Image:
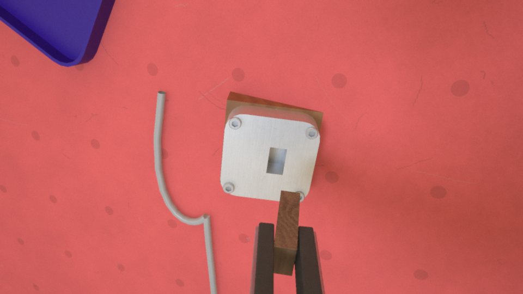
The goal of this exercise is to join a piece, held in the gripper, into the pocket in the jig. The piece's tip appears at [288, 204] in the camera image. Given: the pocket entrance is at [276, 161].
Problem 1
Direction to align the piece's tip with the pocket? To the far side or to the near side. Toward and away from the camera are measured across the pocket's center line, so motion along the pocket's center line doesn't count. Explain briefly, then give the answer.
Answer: Tip at [288, 204], pocket at [276, 161]
Gap along the axis ≈ 39.1 mm
Pushed straight in, it lands at [286, 165]
Its miss has a component of 4.2 px to the far side
Scale that way ≈ 1.54 px/mm
Offset = 4.2 / 1.54 = 2.7 mm
Answer: Near side
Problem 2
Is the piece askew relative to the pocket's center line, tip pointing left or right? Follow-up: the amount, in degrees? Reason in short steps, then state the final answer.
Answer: Tip at [288, 204]
30 mm back along its center line: [283, 254]
If it were straight, that would be at [291, 247]
The difference has a component of 7.2 px left
At about 2.49 px/mm, that's 7.2 / 2.49 = 2.9 mm
Its tail end leans asin(2.9 / 30) = 6° that way, so its tip points right
Answer: 6° right
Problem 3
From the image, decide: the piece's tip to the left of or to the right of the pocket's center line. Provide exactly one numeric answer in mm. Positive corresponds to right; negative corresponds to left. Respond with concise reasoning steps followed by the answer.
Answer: Tip at [288, 204], pocket at [276, 161]
Gap along the axis ≈ 39.1 mm
Pushed straight in, it lands at [286, 165]
Its miss has a component of 9.9 px right
Scale that way ≈ 1.75 px/mm
Offset = 9.9 / 1.75 = 5.7 mm
Answer: 5.7
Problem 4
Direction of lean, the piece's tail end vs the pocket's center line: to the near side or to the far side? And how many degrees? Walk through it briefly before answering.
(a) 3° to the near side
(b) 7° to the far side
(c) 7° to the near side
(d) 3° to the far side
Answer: If it were straight, the piece would be seen about 35° from end-on
It's seen about 42° from end-on
Its tail end leans 42 - 35 = 7° to the far side, so its tip points to the near side
Answer: b
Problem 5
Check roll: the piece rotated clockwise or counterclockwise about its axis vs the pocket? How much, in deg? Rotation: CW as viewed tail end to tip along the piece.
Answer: 2° counterclockwise
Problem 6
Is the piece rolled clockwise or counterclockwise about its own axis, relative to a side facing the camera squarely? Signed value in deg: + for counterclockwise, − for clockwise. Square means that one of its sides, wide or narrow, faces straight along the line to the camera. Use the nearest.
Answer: -3
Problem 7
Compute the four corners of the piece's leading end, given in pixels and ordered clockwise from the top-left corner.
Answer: [281, 190], [300, 192], [295, 217], [277, 215]
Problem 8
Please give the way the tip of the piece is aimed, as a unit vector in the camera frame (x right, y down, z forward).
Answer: [0.13, -0.54, 0.83]
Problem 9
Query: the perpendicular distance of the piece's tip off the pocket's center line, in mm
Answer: 6.3
